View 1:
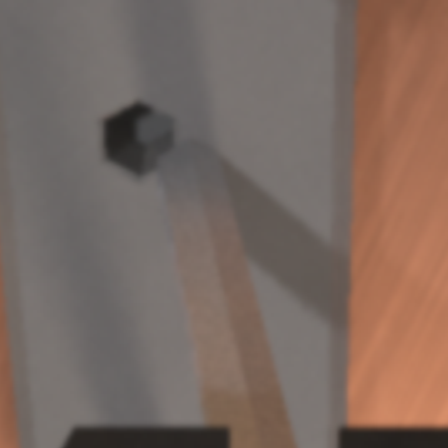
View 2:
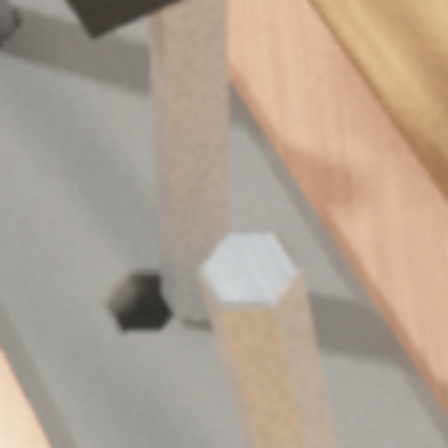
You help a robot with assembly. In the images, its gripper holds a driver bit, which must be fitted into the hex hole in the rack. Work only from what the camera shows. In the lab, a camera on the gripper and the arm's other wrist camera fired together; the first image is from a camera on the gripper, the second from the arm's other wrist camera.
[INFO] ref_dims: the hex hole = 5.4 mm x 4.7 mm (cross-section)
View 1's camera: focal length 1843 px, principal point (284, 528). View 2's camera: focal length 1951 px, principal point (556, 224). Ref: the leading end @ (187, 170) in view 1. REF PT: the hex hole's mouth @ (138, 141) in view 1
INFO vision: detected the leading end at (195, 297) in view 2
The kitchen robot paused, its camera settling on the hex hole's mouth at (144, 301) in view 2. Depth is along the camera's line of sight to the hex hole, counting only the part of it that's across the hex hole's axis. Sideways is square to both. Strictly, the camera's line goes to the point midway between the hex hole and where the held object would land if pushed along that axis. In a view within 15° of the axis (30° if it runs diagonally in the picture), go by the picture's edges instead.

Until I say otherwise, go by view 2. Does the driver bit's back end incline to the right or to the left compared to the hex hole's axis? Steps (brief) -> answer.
Leading end at (195, 297)
20 mm back along its center line: (190, 117)
If it were straight, that would be at (147, 132)
The difference has a component of 46.0 px to the right
At about 16.2 px/mm, that's 46.0 / 16.2 = 2.8 mm
Its back end leans asin(2.8 / 20) = 8° that way, so its leading end points to the left
Answer: Right
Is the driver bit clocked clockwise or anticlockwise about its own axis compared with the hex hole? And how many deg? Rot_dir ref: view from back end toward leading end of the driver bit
0°
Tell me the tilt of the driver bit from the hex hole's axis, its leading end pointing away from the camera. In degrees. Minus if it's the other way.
-1
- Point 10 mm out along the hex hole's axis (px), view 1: (128, 209)
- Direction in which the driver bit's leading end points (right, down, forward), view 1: [-0.14, -0.58, 0.80]
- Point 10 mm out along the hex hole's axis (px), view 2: (118, 224)
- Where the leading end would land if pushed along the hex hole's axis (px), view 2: (196, 300)
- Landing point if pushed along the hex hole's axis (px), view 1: (187, 168)
